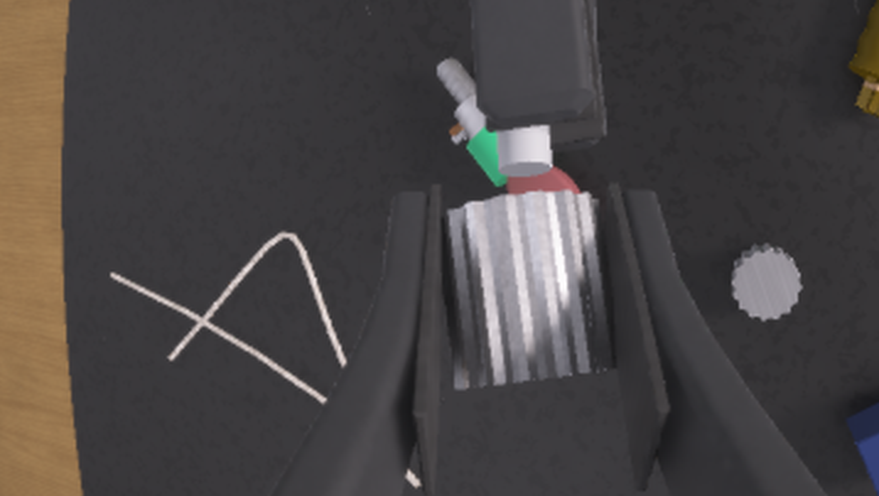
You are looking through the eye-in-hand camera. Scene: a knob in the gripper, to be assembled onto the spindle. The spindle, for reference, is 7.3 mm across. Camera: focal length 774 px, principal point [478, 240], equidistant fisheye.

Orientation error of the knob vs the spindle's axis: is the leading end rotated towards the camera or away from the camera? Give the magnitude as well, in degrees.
Towards, 1°
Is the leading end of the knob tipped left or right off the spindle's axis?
Left
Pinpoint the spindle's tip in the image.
[525, 169]
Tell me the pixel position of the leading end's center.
[517, 213]
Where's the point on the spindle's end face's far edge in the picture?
[525, 176]
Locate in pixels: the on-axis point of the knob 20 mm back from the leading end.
[536, 360]
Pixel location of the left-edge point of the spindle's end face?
[498, 171]
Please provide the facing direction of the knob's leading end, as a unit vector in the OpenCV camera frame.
[-0.12, -0.97, 0.19]
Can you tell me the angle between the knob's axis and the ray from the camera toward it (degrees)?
77°
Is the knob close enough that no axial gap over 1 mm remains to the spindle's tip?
No
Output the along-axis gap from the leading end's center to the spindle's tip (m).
0.0061 m
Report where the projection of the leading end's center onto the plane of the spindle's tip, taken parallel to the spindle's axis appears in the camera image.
[514, 170]
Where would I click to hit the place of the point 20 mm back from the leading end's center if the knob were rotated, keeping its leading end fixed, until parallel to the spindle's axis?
[526, 361]
